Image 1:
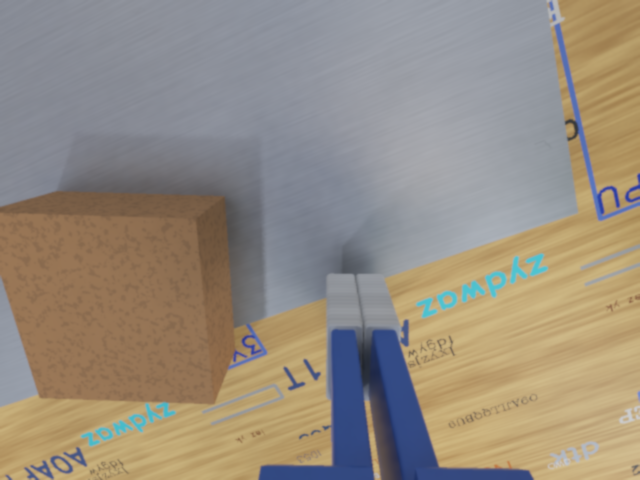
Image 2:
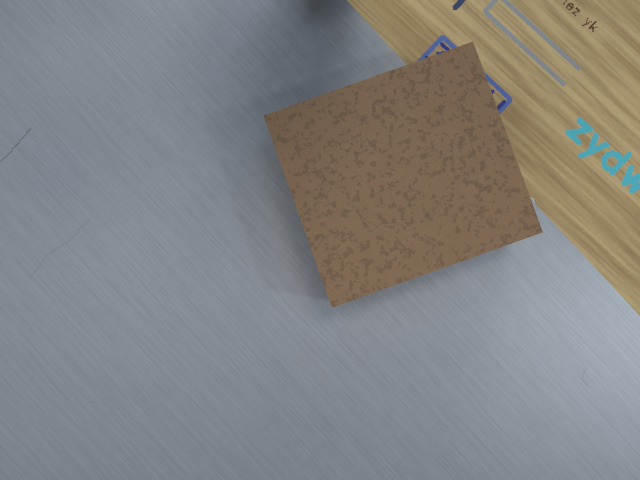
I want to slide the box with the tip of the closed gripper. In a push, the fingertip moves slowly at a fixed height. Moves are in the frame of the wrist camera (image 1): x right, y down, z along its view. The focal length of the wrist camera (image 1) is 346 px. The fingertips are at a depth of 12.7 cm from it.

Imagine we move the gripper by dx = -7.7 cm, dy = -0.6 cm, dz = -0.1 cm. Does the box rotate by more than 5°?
No

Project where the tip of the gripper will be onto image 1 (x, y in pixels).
(142, 288)

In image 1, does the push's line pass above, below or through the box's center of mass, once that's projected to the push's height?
Through it
